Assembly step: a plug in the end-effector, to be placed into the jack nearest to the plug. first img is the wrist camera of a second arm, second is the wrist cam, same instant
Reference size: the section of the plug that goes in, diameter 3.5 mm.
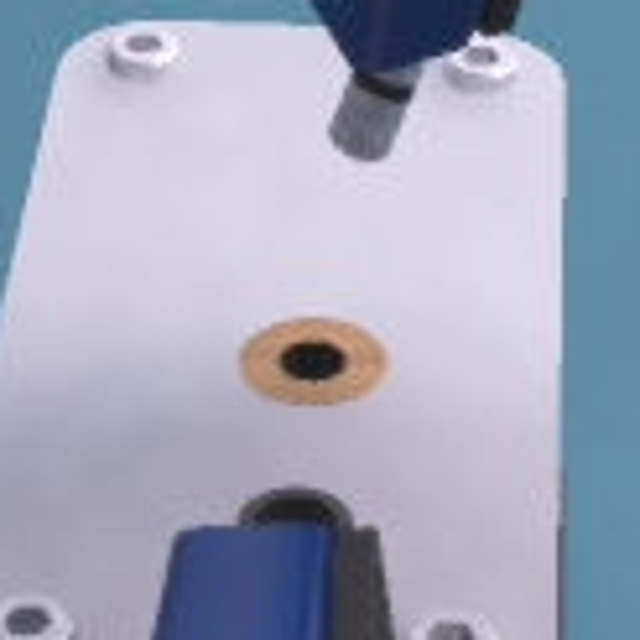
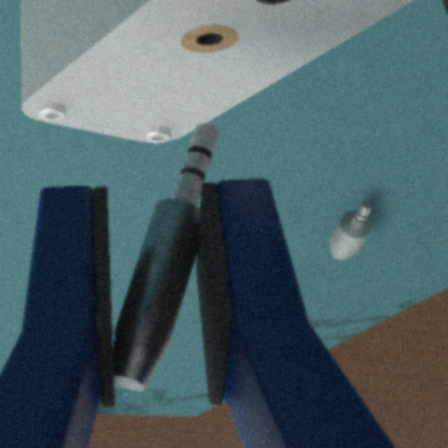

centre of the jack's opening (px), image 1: (312, 361)
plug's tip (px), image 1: (355, 149)
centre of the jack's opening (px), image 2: (209, 39)
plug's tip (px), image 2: (208, 127)
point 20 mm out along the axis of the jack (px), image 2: (217, 165)
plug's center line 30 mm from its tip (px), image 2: (148, 316)
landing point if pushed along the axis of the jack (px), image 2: (202, 30)
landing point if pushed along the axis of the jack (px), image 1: (356, 380)

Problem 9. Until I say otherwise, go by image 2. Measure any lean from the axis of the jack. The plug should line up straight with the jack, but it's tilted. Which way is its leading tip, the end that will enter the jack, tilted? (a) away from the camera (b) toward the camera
a

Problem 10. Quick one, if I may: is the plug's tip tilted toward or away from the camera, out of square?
Away

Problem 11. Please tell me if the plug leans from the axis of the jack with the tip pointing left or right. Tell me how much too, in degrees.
right, 18°

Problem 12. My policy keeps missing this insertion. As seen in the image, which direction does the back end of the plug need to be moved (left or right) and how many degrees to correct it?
Right, 18 degrees

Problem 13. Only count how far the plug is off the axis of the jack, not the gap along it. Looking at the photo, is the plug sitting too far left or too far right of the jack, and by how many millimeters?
Too far left, 1.0 mm

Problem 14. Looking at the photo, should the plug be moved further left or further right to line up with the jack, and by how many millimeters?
Further right, 1.0 mm

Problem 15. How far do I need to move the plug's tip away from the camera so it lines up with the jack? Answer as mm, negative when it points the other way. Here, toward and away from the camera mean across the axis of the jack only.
3.0

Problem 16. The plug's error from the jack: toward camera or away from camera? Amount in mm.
Toward camera, 3.0 mm.

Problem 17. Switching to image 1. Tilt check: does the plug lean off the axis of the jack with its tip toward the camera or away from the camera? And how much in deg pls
toward, 3°

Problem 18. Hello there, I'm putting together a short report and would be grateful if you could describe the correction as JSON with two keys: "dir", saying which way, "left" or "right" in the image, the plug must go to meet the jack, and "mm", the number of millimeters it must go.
{"dir": "left", "mm": 2.5}

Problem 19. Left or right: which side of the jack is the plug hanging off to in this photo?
right
